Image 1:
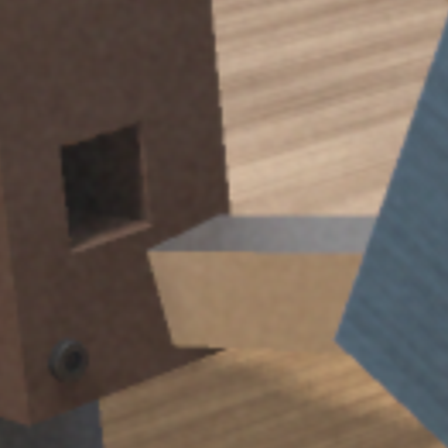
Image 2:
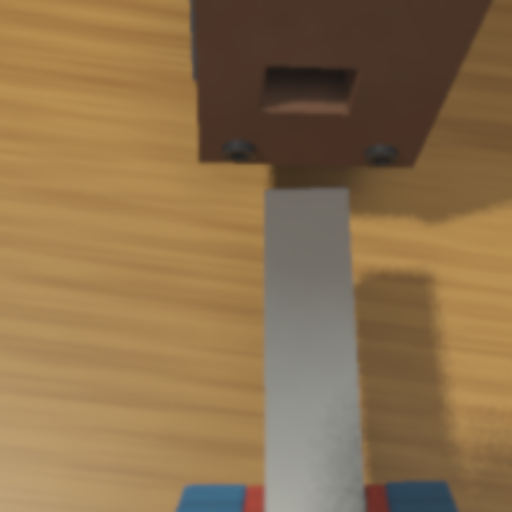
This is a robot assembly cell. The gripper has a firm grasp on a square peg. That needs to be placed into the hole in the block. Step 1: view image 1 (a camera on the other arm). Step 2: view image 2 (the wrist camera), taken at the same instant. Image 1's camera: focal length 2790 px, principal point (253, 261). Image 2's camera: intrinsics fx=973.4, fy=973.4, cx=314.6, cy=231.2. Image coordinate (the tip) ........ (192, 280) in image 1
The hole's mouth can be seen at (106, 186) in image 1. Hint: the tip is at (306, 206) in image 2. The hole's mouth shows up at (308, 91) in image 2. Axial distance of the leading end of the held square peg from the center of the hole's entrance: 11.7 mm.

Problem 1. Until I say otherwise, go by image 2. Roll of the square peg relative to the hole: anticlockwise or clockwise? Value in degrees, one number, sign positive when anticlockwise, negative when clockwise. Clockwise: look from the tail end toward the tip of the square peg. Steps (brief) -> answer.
Across its tip, its midline runs from (270, 207) to (342, 205)
Matched to the hole, that would run from (270, 205) to (342, 207)
So it's rolled about 6° anticlockwise
So: 6

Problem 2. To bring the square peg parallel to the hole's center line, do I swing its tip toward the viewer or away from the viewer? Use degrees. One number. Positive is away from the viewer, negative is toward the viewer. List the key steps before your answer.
If it were straight, the square peg would be seen about 68° from end-on
It's seen about 60° from end-on
Its tail end leans 68 - 60 = 8° toward the viewer, so its tip points away from the viewer
So: -8

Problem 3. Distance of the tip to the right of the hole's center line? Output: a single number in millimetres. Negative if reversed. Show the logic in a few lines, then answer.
Tip at (306, 206), hole at (308, 91)
Gap along the axis ≈ 11.7 mm
Pushed straight in, it lands at (305, 122)
Its miss has a component of 3.9 px to the left
Scale that way ≈ 7.99 px/mm
Offset = 3.9 / 7.99 = 0.5 mm
So: -0.5

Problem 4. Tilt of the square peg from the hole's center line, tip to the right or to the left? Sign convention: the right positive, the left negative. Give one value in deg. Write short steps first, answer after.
Tip at (306, 206)
30 mm back along its center line: (313, 442)
If it were straight, that would be at (309, 450)
The difference has a component of 3.6 px to the right
At about 8.88 px/mm, that's 3.6 / 8.88 = 0.4 mm
Its tail end leans asin(0.4 / 30) = 1° that way, so its tip points to the left
So: -1

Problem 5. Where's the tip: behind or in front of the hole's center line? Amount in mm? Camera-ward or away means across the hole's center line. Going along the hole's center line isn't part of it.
8.4 mm behind

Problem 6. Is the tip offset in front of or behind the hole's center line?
Behind
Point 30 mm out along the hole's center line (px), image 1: (310, 226)
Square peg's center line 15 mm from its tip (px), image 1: (293, 282)
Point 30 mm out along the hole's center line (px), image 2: (312, 332)
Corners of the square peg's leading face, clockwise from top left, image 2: (268, 188), (343, 186), (341, 222), (271, 224)
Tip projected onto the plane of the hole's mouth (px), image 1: (117, 263)
